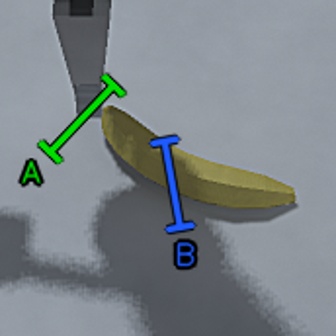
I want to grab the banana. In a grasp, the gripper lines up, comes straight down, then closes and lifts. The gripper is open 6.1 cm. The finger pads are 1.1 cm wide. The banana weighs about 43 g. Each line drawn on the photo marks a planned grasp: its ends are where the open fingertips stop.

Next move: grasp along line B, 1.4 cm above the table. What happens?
A finger hits the banana on the way in.
